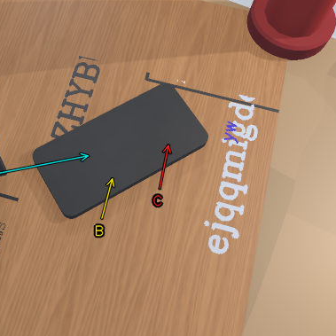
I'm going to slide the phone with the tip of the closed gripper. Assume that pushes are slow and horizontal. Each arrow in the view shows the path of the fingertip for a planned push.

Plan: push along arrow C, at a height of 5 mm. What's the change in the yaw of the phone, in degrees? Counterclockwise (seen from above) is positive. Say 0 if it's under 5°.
16
